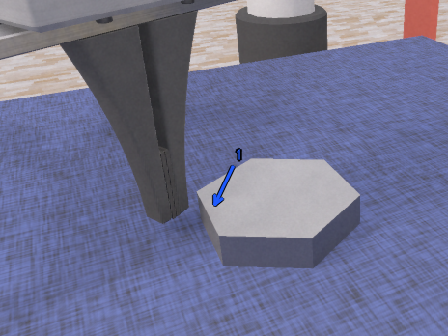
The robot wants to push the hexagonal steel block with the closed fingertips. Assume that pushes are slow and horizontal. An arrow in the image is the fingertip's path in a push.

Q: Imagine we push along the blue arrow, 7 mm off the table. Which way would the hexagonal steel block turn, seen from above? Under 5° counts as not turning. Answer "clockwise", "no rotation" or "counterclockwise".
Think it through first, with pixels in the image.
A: The push goes from (232, 166) to (215, 204).
In the image, it goes mostly down.
The center of mass is at (278, 207).
The push's line passes left of the center of mass.
Pushing down, left of the center of mass, turns it counterclockwise.
Answer: counterclockwise
